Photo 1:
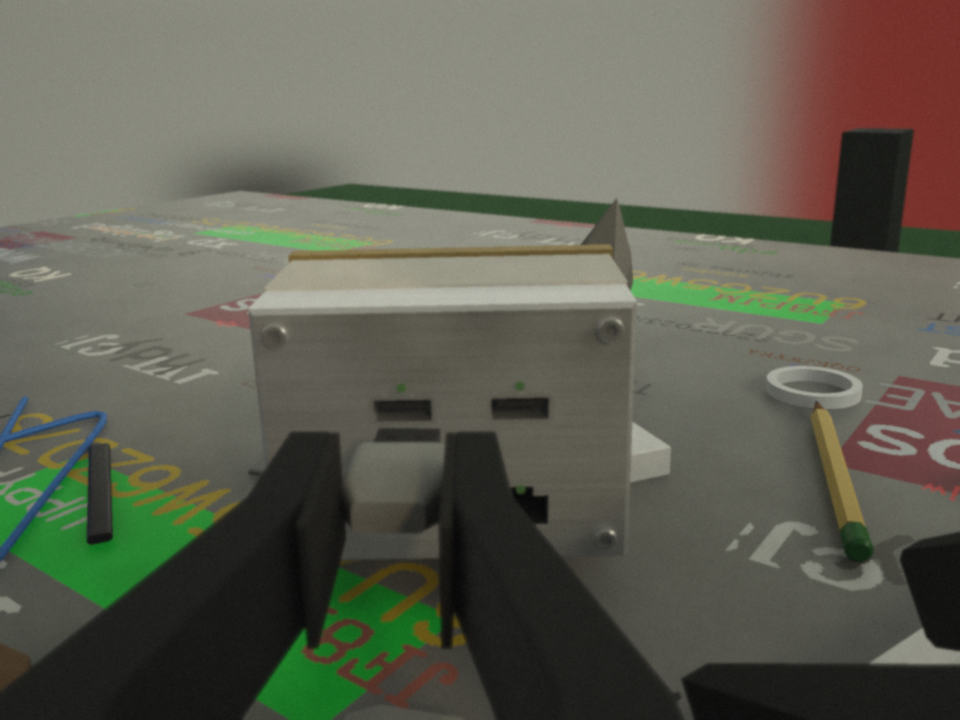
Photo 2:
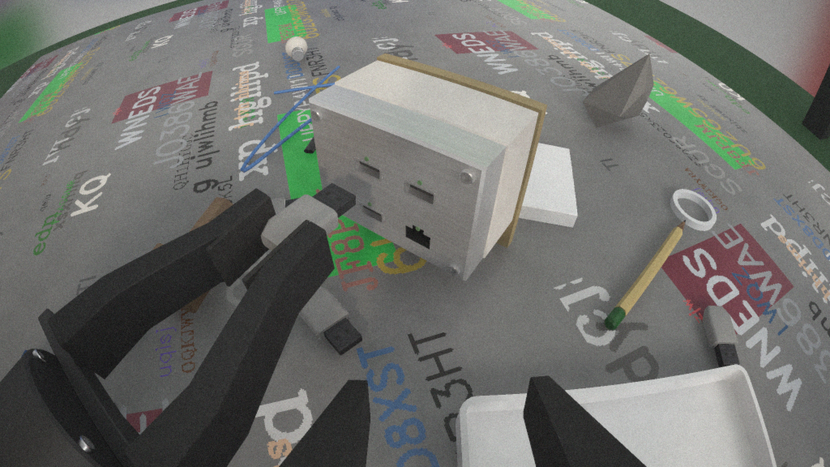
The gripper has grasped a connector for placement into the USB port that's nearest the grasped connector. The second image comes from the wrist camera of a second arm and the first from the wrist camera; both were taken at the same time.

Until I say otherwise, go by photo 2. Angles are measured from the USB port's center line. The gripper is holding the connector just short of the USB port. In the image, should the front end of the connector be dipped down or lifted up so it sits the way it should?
up
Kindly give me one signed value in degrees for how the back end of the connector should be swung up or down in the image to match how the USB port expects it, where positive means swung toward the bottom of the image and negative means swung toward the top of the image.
+2.7°
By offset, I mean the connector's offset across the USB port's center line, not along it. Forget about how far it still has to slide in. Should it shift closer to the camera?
No
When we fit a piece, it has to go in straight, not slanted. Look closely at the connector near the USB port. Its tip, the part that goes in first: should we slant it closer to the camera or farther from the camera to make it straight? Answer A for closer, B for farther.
A
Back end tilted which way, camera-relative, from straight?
Toward the camera.
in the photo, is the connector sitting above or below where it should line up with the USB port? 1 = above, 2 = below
2
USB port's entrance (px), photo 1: [402, 410]
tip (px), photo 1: [409, 438]
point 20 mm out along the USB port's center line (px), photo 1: [393, 449]
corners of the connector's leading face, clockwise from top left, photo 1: [378, 427], [440, 427], [440, 449], [378, 449]
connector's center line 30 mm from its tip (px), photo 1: [392, 503]
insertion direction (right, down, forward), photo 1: [0.01, -0.31, 0.95]
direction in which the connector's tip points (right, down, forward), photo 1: [0.02, -0.25, 0.97]
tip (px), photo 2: [344, 193]
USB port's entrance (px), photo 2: [367, 169]
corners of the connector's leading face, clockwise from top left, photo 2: [332, 182], [356, 195], [356, 204], [332, 191]
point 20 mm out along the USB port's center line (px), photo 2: [333, 196]
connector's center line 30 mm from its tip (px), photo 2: [284, 237]
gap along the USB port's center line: 17 mm
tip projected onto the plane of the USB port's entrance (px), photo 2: [373, 169]
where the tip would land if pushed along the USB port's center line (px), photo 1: [416, 405]
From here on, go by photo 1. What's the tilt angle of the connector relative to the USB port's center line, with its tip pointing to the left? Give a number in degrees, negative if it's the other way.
-1.3
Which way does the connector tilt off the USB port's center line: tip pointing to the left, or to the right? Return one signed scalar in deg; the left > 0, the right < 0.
-1.3
